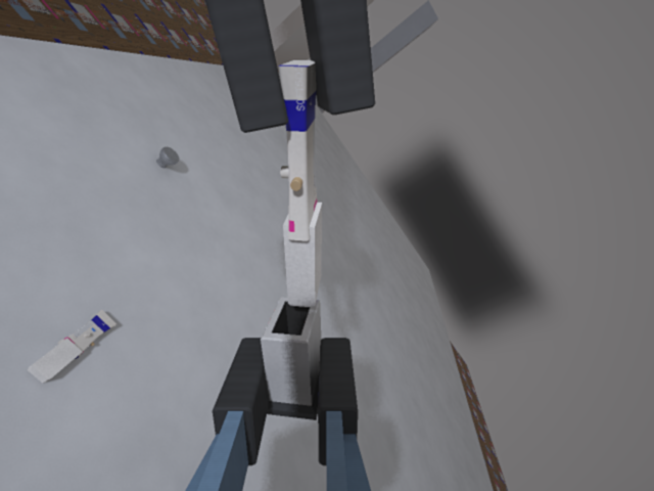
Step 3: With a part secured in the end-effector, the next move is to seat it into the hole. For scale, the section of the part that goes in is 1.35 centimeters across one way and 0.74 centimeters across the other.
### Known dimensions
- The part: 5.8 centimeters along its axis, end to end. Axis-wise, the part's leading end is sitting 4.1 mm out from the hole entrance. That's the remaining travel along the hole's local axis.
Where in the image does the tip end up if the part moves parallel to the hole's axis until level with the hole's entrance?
(306, 303)
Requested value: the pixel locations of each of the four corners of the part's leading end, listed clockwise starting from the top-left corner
(298, 278), (319, 280), (314, 307), (290, 305)
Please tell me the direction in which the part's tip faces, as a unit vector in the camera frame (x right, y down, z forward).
[-0.01, 0.84, 0.54]
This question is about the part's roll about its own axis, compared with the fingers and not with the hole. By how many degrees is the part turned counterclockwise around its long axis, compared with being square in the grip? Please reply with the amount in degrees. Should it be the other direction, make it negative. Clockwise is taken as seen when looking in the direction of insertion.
-17
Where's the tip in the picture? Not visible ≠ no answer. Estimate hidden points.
(305, 292)
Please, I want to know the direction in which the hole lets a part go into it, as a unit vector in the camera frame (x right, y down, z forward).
[0.02, 0.89, 0.45]
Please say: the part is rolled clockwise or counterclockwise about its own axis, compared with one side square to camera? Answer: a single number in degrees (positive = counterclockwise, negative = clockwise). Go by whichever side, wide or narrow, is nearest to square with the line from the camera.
-10
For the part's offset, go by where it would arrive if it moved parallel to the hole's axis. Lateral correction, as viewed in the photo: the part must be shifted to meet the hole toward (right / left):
Left
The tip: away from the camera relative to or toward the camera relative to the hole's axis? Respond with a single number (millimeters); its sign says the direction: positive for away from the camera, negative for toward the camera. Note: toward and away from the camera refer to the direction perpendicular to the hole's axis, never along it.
5.6
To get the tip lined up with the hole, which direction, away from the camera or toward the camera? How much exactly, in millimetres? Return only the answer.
toward, 5.6 mm
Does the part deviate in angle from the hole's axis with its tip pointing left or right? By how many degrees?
left, 1 deg
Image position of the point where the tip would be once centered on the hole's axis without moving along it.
(291, 305)
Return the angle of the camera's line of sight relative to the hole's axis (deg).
52 deg
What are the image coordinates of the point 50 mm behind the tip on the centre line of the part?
(301, 108)
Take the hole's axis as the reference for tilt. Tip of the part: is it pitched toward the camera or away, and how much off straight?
Away, 6°
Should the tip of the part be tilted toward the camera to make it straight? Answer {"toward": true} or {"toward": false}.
{"toward": true}
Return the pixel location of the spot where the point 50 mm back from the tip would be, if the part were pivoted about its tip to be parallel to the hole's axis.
(294, 105)
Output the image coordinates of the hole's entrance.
(292, 317)
